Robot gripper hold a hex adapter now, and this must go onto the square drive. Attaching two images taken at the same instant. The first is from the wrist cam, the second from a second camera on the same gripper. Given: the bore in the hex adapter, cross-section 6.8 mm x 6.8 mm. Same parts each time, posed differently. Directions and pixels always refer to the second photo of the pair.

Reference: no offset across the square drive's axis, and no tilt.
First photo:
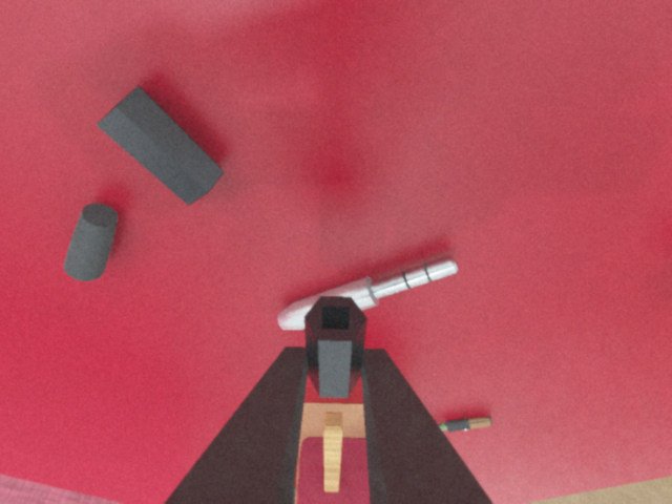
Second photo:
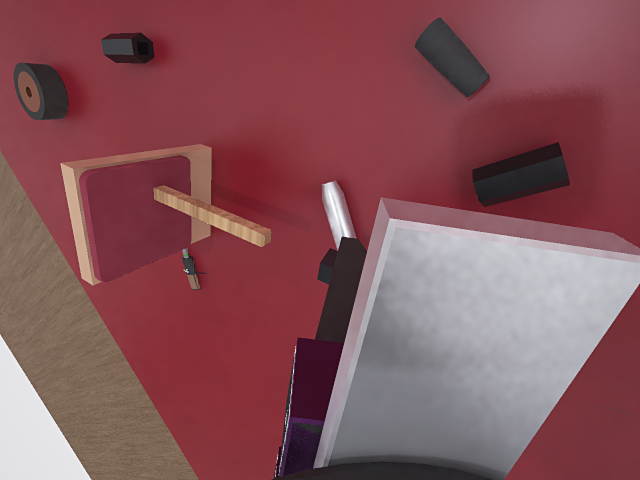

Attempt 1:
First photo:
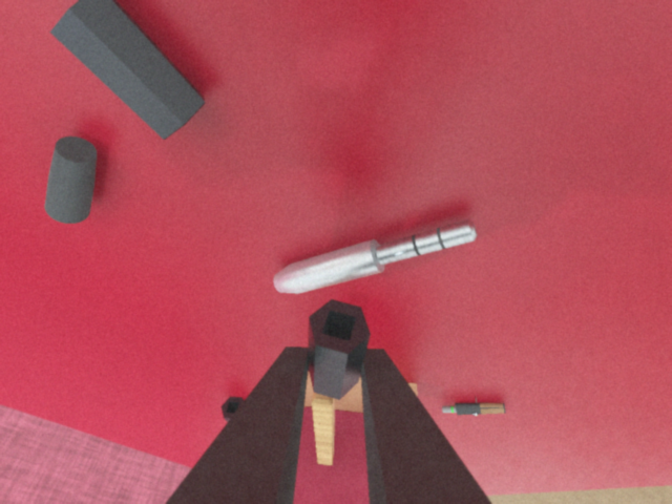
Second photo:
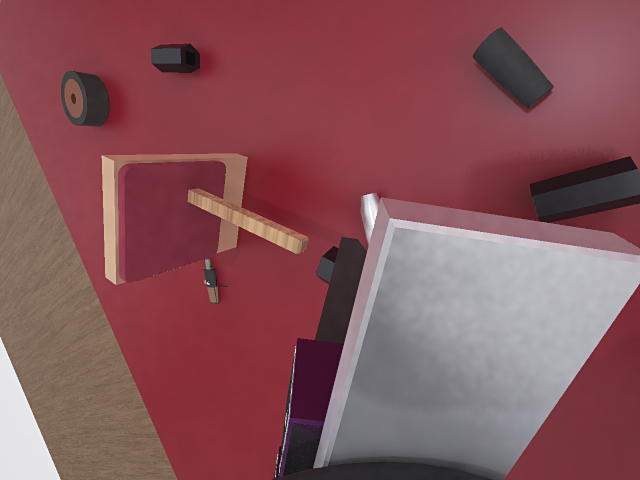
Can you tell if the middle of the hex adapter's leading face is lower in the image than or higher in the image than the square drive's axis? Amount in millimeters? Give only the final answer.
Lower, 2 mm
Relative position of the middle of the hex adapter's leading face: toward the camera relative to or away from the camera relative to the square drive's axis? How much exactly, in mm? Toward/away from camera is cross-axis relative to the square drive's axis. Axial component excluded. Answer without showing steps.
Away, 2 mm
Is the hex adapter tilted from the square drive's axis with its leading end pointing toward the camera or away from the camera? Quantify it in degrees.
Toward, 1°
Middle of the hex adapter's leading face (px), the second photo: (326, 262)

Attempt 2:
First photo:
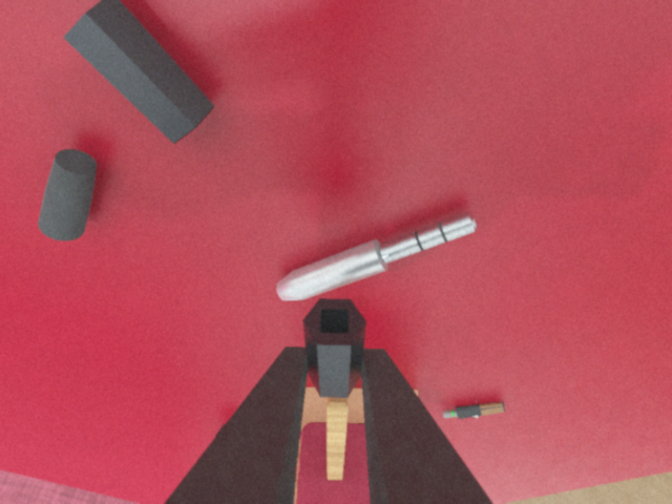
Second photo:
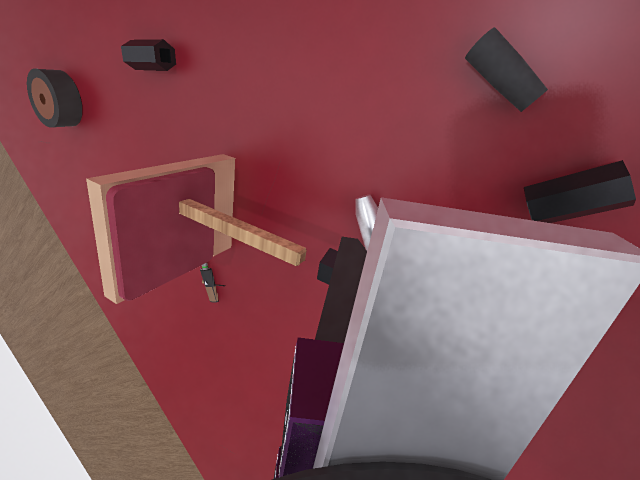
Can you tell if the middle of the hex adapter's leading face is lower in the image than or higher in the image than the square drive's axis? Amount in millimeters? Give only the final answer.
Higher, 1 mm
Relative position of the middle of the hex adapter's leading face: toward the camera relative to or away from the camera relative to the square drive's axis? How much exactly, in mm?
0 mm
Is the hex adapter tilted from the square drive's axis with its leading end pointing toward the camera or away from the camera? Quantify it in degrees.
Away, 2°
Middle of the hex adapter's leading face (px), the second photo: (326, 264)

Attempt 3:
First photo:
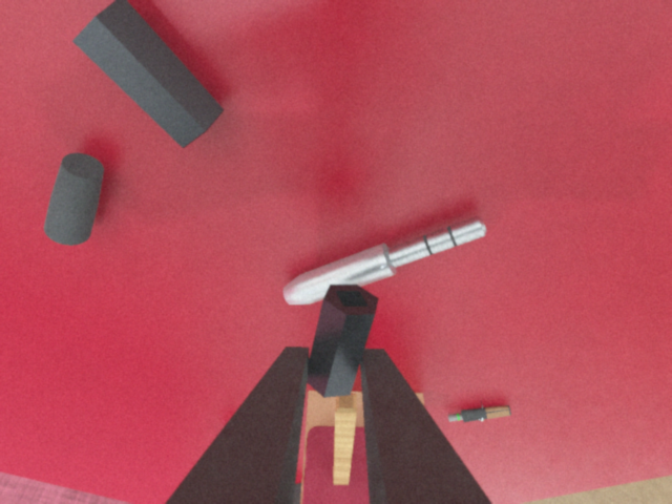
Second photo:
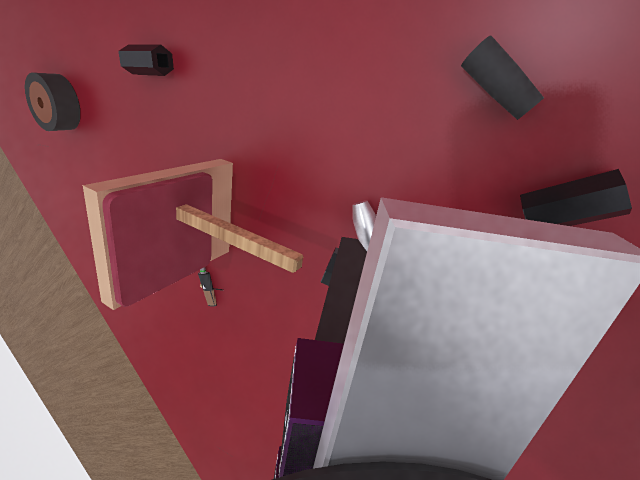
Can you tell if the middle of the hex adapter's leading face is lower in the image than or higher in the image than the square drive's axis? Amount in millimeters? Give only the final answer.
Higher, 5 mm
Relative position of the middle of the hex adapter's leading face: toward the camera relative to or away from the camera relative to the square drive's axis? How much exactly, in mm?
Toward, 2 mm
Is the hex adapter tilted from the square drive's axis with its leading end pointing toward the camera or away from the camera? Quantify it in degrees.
Toward, 20°
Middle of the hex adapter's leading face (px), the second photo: (327, 264)

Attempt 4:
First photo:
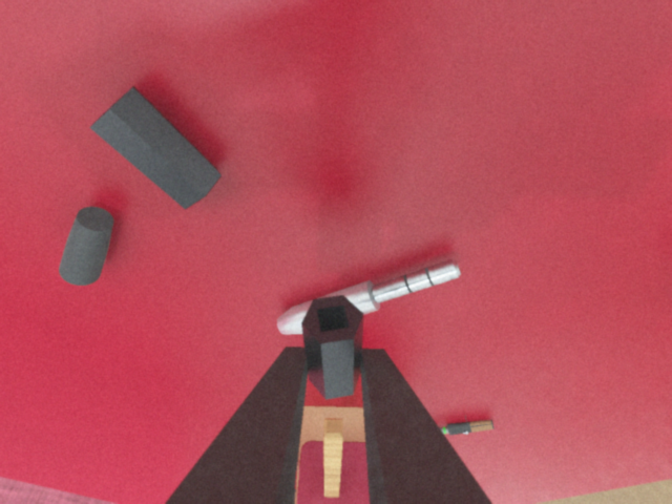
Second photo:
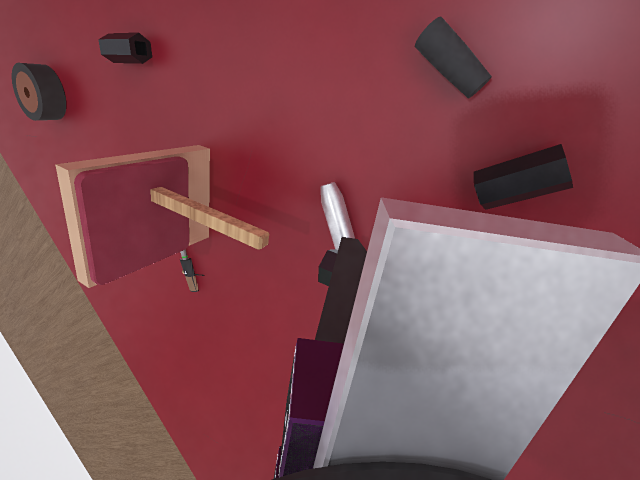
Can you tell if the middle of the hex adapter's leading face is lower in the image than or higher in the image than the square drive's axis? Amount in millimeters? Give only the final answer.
Higher, 1 mm
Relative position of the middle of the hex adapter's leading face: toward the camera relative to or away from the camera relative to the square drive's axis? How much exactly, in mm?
Away, 2 mm
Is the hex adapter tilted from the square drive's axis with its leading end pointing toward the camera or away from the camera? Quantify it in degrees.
Away, 1°
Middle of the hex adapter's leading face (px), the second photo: (326, 265)
